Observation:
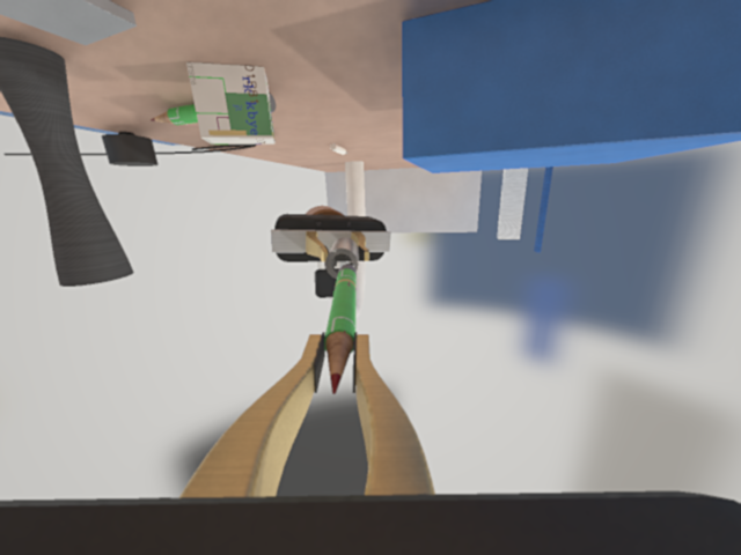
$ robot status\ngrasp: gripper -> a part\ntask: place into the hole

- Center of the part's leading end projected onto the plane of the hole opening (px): (349, 263)
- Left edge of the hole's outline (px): (331, 262)
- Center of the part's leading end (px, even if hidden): (347, 272)
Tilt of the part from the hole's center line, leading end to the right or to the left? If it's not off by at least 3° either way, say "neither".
neither
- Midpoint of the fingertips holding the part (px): (339, 343)
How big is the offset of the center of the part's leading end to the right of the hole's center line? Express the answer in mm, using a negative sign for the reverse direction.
5.6
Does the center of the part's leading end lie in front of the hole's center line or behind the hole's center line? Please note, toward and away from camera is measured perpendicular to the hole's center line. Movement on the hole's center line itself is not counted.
In front
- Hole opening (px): (341, 264)
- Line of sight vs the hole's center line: 16°
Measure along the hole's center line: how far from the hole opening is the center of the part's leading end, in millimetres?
Hard to tell at this size: probably 9 to 33 mm. A closer look would settle it.
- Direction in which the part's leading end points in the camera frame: [-0.05, -0.32, 0.95]
